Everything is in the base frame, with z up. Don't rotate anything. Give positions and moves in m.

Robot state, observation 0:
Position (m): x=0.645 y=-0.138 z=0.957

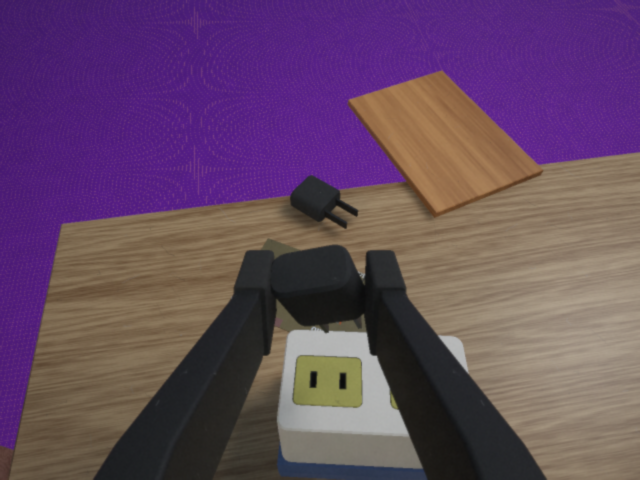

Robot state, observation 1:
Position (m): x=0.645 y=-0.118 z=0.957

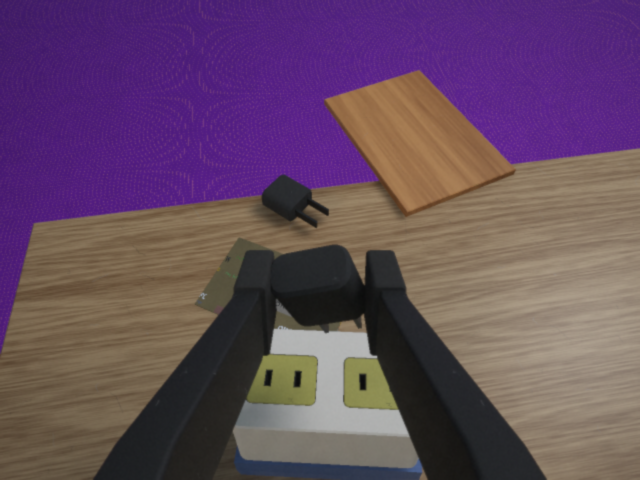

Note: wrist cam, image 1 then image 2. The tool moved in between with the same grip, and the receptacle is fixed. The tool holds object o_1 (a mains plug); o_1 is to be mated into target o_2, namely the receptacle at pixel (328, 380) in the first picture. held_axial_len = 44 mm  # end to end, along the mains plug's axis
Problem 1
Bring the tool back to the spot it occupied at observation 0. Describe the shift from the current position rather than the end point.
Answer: x=0.000 y=-0.020 z=0.000
